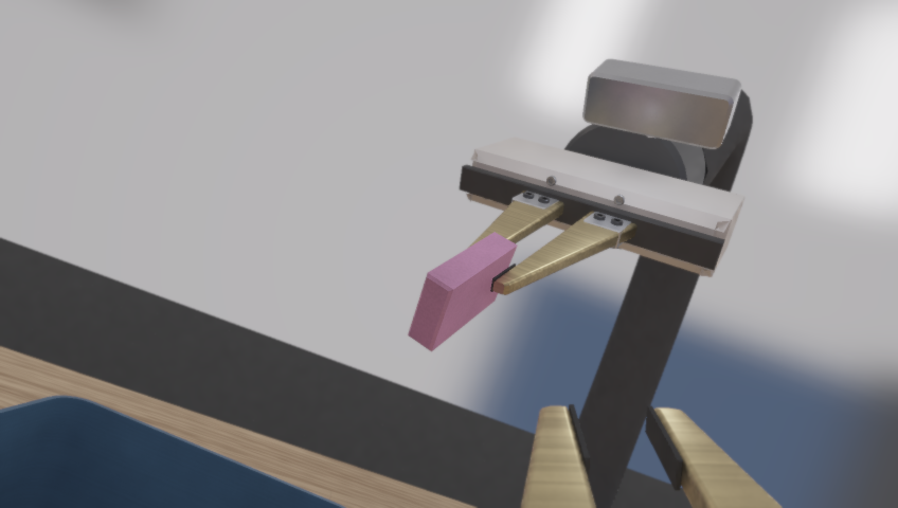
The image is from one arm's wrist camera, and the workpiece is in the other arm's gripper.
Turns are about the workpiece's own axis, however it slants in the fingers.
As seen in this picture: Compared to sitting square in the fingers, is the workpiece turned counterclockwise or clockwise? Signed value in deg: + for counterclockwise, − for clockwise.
-12
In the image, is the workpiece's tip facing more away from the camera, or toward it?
toward
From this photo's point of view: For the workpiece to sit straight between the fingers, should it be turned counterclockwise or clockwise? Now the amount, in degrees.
counterclockwise, 12°
